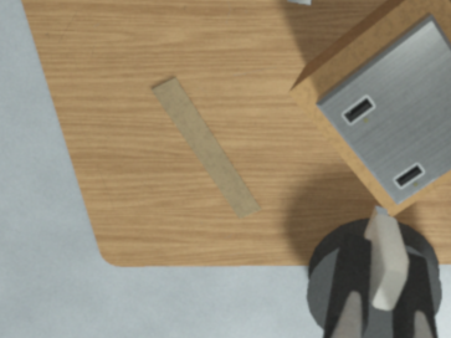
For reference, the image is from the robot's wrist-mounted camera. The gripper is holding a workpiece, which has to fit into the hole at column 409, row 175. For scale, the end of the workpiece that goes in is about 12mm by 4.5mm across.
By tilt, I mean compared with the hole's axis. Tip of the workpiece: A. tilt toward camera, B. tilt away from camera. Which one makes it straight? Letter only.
A

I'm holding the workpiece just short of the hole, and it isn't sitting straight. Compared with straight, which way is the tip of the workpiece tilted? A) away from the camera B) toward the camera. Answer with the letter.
A

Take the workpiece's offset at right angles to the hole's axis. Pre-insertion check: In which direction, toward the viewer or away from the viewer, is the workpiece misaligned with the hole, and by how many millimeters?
Toward the viewer, 2.3 mm

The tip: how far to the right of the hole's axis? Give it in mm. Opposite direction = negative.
-15.4

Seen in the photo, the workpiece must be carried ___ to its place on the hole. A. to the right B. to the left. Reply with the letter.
A

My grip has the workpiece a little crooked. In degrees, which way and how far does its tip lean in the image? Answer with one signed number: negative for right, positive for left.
4°

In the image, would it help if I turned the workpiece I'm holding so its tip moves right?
Yes

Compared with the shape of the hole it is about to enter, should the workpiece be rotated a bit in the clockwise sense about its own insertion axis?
Yes

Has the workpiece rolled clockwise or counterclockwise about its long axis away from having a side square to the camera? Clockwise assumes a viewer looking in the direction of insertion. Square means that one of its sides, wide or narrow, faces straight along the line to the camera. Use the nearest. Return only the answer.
clockwise

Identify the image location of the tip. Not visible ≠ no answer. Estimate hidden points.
(375, 221)

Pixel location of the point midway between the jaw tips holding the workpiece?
(381, 257)

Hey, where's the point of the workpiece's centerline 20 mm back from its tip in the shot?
(381, 248)

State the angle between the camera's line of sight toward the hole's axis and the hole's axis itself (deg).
24

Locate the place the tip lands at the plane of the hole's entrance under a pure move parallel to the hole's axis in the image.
(373, 175)

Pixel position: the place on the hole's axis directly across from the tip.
(418, 222)

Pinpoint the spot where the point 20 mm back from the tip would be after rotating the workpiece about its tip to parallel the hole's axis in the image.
(376, 251)
